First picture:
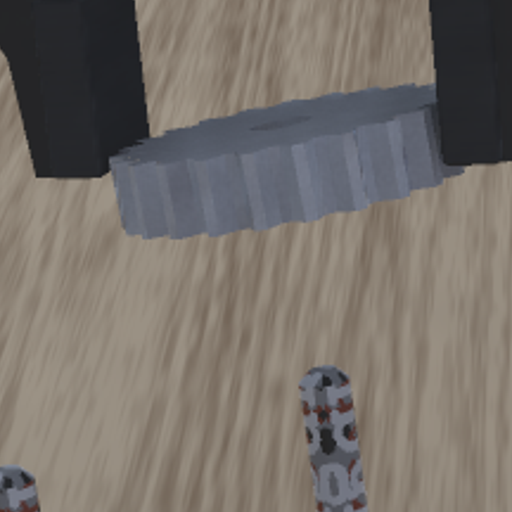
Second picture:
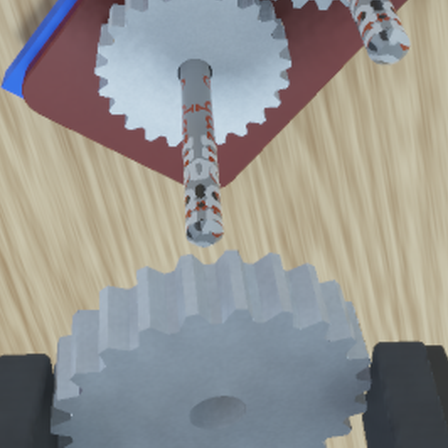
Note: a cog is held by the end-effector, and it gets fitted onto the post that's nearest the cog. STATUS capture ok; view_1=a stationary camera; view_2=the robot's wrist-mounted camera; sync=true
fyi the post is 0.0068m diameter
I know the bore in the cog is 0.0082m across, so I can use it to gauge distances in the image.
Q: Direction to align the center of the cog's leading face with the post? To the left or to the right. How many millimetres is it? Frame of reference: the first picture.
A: Right, 0.3 mm

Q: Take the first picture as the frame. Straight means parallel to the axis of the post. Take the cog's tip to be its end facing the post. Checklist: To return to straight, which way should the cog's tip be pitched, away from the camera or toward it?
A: The tip should be pitched 2° away from the camera.

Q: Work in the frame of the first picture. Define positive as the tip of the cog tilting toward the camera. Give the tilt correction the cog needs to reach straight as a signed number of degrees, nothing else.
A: -2

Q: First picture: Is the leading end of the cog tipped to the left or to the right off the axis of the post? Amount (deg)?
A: Right, 3 deg

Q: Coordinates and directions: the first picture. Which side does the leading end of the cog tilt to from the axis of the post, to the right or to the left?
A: Right

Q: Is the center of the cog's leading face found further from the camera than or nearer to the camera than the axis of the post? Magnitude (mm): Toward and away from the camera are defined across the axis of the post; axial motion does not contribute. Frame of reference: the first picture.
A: Nearer, 1.6 mm

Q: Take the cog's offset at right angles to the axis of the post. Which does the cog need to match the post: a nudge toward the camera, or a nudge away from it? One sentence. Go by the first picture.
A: It needs a nudge away from the camera.
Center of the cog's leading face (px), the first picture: [295, 195]
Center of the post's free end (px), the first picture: [322, 369]
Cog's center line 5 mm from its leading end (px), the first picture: [288, 157]
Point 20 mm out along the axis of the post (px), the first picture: [301, 222]
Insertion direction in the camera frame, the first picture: [0.17, 0.95, 0.24]
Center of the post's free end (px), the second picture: [205, 240]
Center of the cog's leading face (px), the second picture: [210, 353]
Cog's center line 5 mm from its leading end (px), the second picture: [214, 383]
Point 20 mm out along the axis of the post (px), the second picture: [211, 336]
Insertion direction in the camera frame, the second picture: [-0.11, -0.54, 0.83]
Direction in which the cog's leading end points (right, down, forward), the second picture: [-0.17, -0.56, 0.81]
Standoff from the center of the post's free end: 24.1 mm
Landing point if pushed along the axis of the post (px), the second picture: [203, 233]
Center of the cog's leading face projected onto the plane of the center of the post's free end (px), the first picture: [320, 372]

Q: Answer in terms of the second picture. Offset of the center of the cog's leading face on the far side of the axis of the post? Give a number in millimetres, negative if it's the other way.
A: -1.6

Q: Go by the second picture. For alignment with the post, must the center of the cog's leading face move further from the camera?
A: Yes

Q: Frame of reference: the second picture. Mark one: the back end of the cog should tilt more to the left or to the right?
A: left
